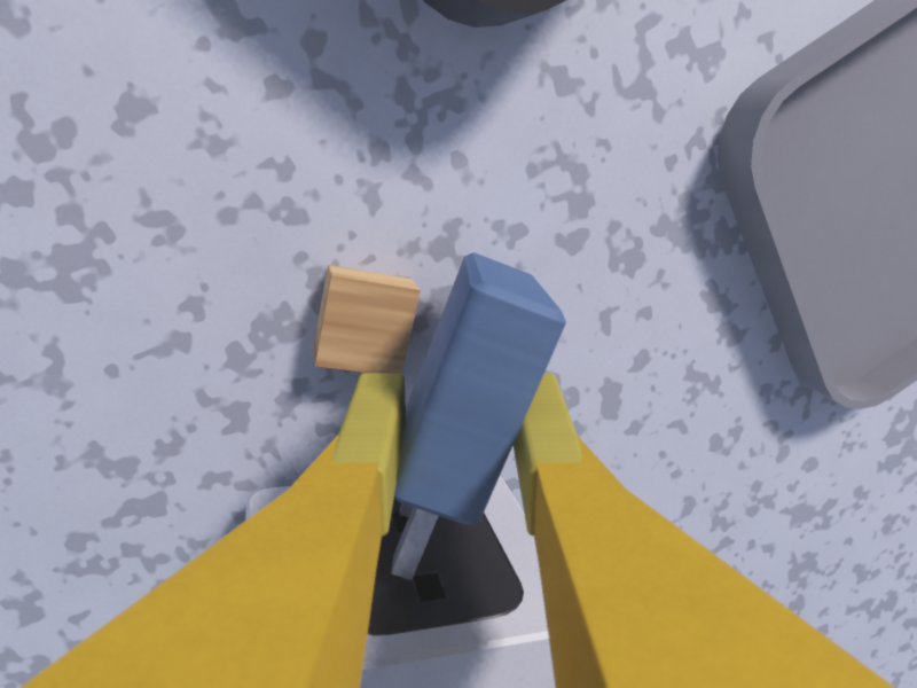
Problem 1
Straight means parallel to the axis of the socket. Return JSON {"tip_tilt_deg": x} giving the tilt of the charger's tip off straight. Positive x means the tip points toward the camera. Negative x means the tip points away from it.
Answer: {"tip_tilt_deg": 4}
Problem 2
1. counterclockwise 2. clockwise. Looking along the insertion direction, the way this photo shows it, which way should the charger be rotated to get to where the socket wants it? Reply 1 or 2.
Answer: 1
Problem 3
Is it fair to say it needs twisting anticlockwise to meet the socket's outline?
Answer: Yes
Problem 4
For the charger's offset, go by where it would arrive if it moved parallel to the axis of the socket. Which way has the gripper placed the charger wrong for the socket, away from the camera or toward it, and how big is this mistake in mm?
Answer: Away from the camera, 1.5 mm.
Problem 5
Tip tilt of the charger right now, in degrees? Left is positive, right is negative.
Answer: +19°
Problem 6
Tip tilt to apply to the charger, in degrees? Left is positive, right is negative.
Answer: -19°
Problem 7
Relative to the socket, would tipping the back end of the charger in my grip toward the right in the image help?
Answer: No
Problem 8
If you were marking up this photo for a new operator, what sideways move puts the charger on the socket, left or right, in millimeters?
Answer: Right, 2.6 mm
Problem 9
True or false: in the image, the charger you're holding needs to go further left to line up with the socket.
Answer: False
